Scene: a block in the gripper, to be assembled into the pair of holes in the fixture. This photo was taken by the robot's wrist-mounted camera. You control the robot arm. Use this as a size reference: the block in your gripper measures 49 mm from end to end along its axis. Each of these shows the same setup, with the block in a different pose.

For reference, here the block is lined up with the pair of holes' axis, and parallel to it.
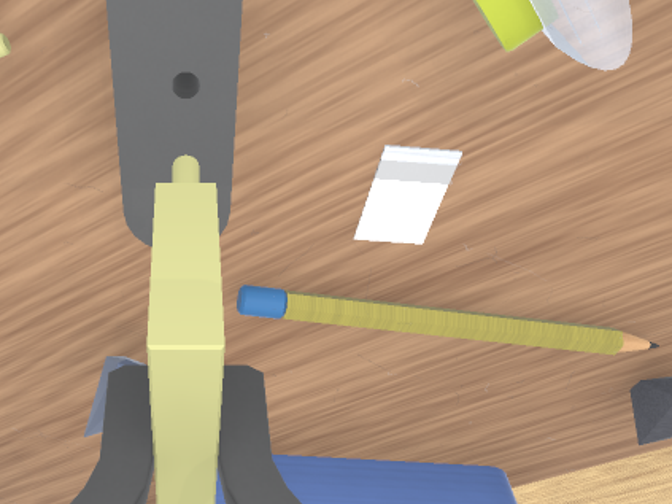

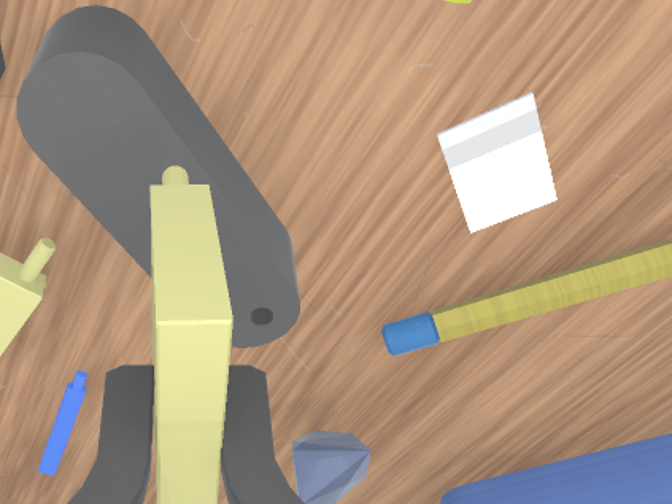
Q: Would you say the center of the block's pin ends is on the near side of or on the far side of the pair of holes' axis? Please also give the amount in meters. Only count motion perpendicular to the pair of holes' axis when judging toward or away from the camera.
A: 0.0133 m to the near side
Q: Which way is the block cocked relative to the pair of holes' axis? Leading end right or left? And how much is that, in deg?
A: 5° left
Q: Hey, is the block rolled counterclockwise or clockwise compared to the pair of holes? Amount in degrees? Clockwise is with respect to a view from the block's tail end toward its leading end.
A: 36° clockwise

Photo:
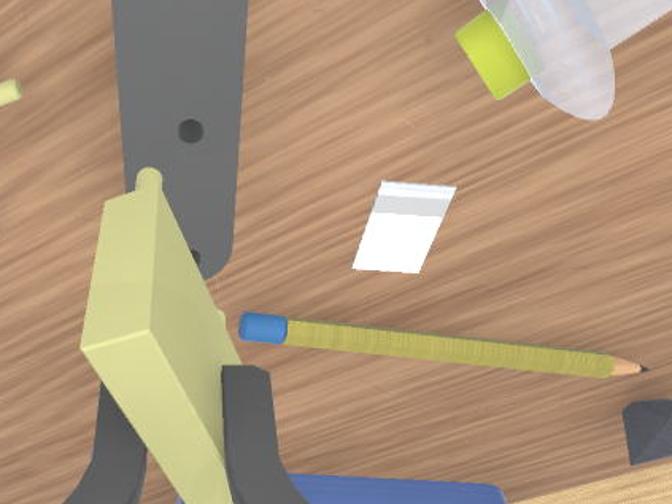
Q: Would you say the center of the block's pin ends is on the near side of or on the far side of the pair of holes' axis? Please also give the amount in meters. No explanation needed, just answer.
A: 0.0078 m to the near side
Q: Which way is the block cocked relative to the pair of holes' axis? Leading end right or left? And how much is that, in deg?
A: 0°
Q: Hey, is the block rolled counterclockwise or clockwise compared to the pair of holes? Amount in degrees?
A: 21° counterclockwise

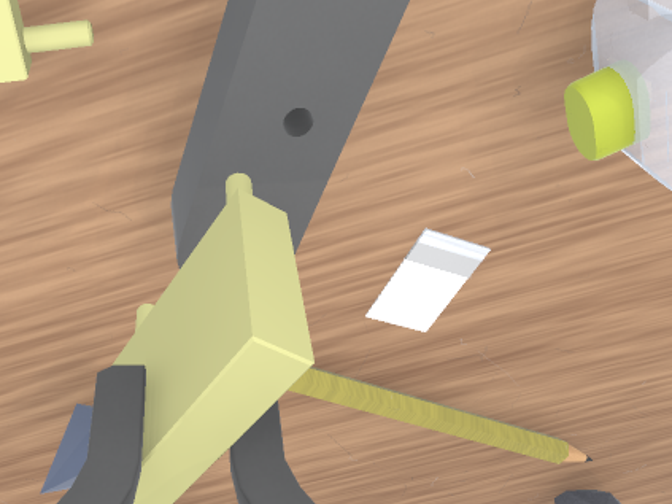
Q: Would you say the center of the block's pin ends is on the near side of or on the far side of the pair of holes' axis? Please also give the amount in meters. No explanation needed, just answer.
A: 0.0000 m
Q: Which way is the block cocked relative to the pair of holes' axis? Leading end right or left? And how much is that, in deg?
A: 5° right
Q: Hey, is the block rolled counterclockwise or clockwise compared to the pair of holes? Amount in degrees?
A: 14° clockwise

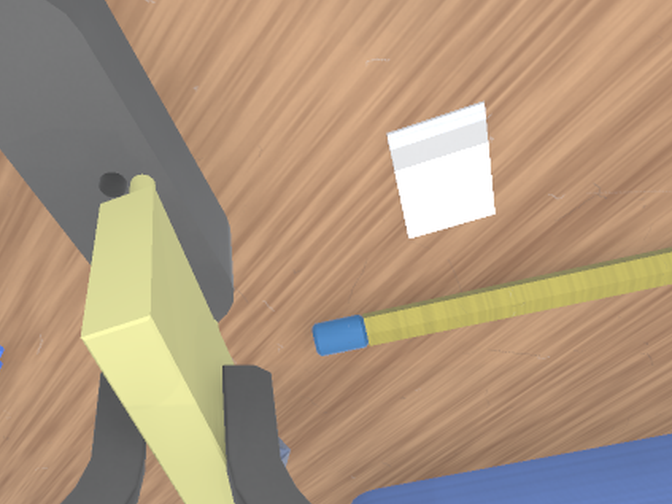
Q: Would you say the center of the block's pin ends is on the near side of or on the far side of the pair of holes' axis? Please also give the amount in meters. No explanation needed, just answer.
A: 0.0048 m to the near side
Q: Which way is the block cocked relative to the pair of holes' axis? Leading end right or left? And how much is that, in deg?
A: 2° left
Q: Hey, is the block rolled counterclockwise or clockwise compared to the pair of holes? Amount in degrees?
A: 6° clockwise

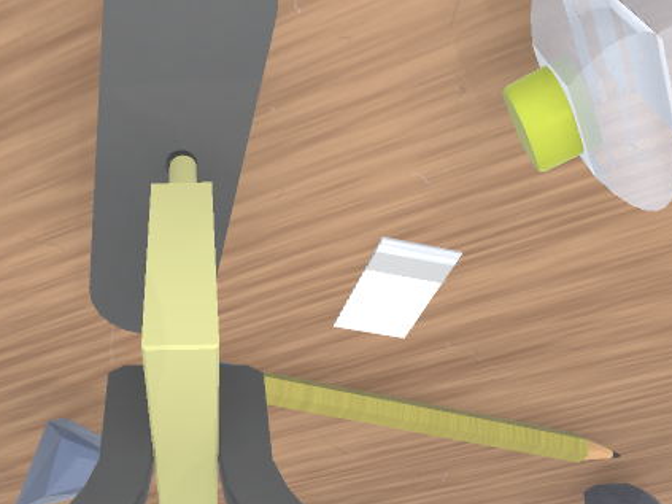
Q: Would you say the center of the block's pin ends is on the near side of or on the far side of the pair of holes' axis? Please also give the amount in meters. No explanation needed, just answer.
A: 0.0001 m to the far side
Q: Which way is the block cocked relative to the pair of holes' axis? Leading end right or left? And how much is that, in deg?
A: 0°
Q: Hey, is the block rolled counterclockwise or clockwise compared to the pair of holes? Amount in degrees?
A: 10° counterclockwise
